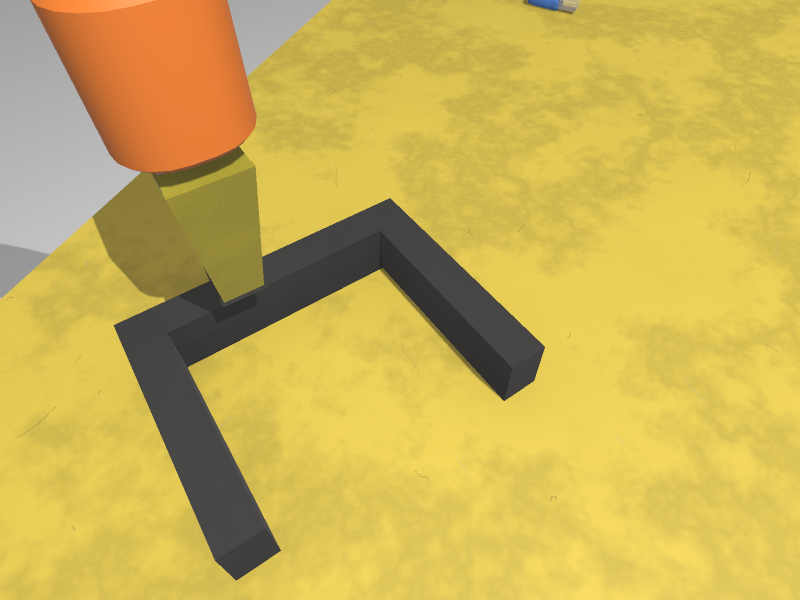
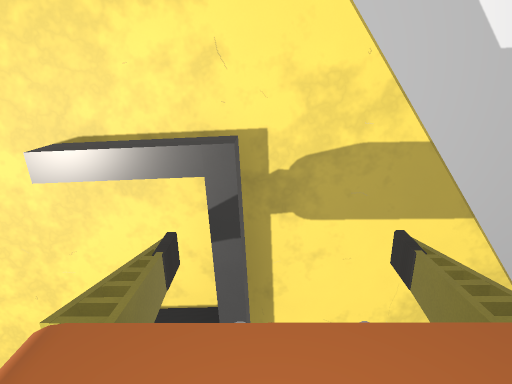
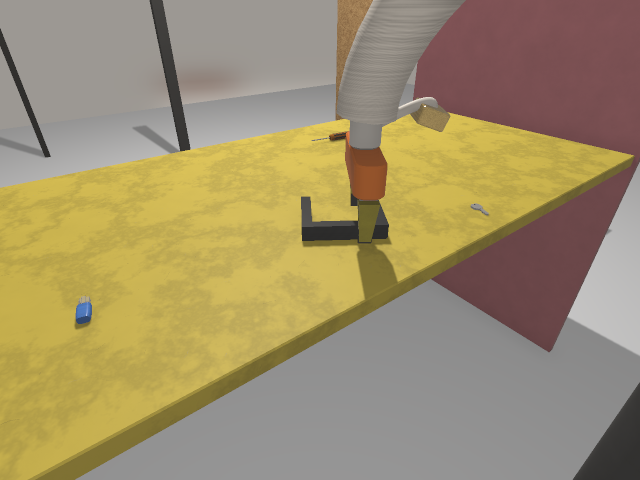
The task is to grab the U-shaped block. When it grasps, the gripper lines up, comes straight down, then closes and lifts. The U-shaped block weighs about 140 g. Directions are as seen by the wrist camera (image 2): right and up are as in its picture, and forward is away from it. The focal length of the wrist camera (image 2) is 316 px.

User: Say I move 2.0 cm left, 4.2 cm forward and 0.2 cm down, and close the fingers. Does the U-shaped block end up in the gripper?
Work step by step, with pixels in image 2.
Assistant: Open fingertips: [164, 240] and [332, 238]
Their height above the table: 0.7 cm
Way in: clear.
The fingers overlap it by 2.0 cm from their tips.
Width at the pads: 1.7 cm
Once gripped, the pads press on it head-on.
Weight: about 140 g
Center of mass: [179, 252], 3.3 cm horizontally from the middle of where it's gripped
The pads can hold that.
Answer: Yes
